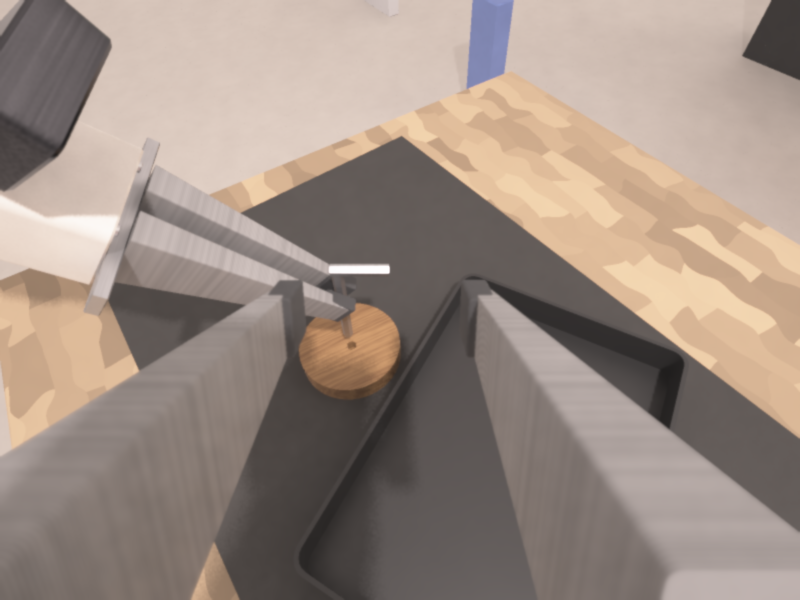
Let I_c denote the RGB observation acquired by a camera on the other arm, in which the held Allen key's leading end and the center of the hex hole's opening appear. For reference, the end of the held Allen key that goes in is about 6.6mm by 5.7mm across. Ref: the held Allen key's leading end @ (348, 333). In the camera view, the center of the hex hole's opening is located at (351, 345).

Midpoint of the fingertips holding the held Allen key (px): (347, 300)
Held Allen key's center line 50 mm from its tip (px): (341, 296)
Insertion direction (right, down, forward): [0.05, 0.60, 0.80]
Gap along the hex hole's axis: 13.4 mm
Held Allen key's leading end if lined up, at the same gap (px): (348, 334)
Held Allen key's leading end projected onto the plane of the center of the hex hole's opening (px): (350, 344)

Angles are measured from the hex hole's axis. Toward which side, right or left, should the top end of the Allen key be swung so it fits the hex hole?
left

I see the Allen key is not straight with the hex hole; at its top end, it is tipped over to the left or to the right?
It is tipped to the right.

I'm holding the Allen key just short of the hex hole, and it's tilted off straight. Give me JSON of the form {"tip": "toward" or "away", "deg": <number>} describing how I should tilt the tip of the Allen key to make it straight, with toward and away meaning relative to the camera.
{"tip": "toward", "deg": 8}
